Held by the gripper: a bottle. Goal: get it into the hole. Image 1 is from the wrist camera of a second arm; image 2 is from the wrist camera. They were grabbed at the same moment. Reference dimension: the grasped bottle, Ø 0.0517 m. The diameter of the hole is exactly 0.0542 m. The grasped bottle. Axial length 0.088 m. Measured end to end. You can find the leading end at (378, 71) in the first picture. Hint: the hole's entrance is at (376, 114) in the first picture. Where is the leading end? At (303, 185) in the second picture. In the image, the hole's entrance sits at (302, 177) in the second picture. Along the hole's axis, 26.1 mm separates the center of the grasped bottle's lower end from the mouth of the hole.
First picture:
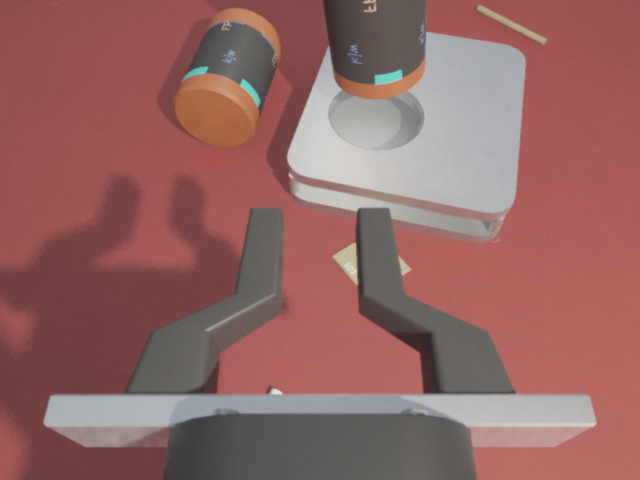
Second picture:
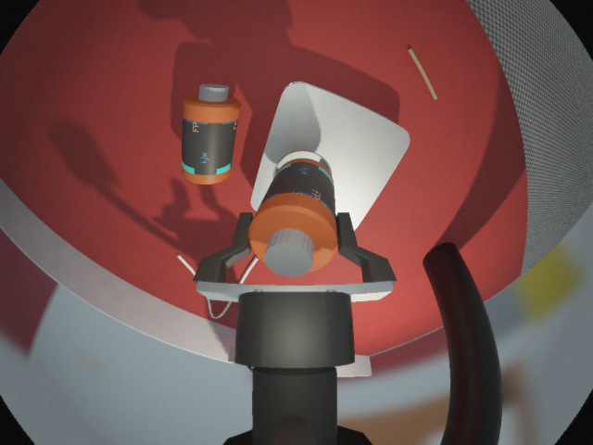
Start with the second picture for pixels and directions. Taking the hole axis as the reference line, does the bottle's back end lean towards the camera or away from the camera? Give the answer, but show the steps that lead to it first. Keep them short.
Leading end at (303, 185)
50 mm back along its center line: (296, 219)
If it were straight, that would be at (306, 224)
The difference has a component of 5.3 px towards the camera
At about 1.13 px/mm, that's 5.3 / 1.13 = 4.7 mm
Its back end leans asin(4.7 / 50) = 5° that way, so its leading end points away from the camera
So: towards
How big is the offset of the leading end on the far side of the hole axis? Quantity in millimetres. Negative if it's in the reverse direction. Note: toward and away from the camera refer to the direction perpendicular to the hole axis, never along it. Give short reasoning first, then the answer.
The second picture: leading end at (303, 185), hole at (302, 177)
The first picture: leading end at (378, 71), hole at (376, 114)
Let g be the gap along the axis, d the offset away from the second picture's camera, and s the offset to the right in the second picture
s ≈ 0.8 mm
In the second picture it looks 7.0 mm out along the axis: 0.49 g + 0.87 d = 7.0
In the first picture it looks 23.3 mm out along the axis: 0.72 g - 0.67 d + 0.2 s = 23.3
Solving: g = 26.0 mm, d = -6.6 mm
So: -6.6
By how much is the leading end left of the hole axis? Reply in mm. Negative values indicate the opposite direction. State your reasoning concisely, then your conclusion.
Leading end at (303, 185), hole at (302, 177)
Gap along the axis ≈ 26.1 mm
Pushed straight in, it lands at (302, 171)
Its miss has a component of 0.8 px right
Scale that way ≈ 1.03 px/mm
Offset = 0.8 / 1.03 = 0.8 mm
So: -0.8
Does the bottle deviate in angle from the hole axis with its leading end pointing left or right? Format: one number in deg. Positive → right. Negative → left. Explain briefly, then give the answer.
Leading end at (303, 185)
50 mm back along its center line: (296, 219)
If it were straight, that would be at (306, 224)
The difference has a component of 9.4 px left
At about 1.5 px/mm, that's 9.4 / 1.5 = 6.3 mm
Its back end leans asin(6.3 / 50) = 7° that way, so its leading end points right
So: 7
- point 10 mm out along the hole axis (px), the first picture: (377, 101)
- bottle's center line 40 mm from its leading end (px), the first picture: (374, 5)
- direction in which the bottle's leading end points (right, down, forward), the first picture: [0.14, 0.59, 0.80]
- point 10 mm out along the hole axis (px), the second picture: (302, 182)
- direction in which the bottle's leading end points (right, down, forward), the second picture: [0.13, -0.60, 0.79]
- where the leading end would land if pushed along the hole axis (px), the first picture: (375, 106)
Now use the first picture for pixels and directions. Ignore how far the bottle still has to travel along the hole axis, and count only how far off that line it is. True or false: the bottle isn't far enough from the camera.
False
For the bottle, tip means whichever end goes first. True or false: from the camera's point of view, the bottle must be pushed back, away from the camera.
False
